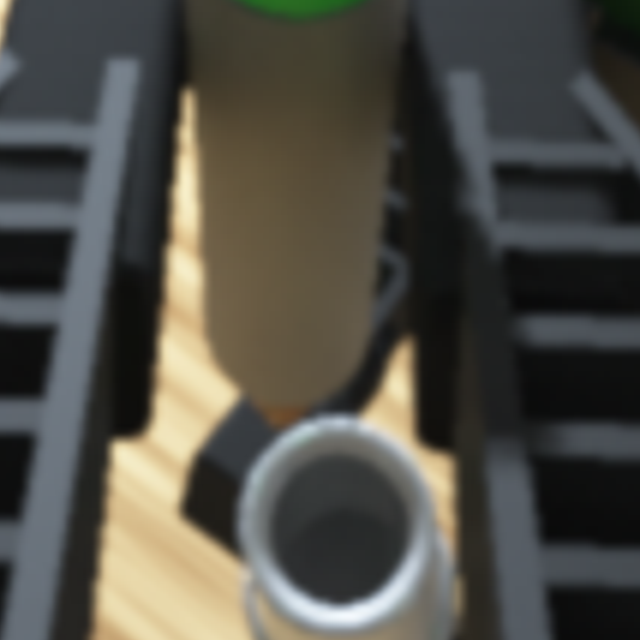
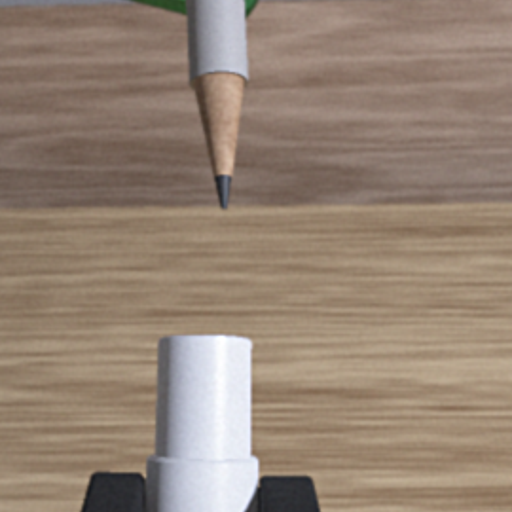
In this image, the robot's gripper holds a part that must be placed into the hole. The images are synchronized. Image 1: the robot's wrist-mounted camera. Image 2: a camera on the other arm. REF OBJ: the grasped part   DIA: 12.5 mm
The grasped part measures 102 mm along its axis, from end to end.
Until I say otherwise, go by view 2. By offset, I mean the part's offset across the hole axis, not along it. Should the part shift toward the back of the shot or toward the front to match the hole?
Toward the front
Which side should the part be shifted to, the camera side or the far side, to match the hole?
The camera side, 1.1 mm.
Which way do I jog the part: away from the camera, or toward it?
toward
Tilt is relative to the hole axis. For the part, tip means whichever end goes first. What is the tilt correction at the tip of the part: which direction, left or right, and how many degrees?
Left, 3.2°
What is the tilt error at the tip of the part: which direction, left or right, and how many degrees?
Right, 3.2°
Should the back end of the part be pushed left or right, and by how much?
Right, 3.2°
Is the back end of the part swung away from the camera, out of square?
No
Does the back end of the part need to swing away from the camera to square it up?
Yes
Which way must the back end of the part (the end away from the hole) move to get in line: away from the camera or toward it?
Away from the camera
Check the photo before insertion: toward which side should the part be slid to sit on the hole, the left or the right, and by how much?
The left, 3.5 mm
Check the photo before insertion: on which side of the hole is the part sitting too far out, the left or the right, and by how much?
The right, 3.5 mm
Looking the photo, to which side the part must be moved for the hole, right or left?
Left
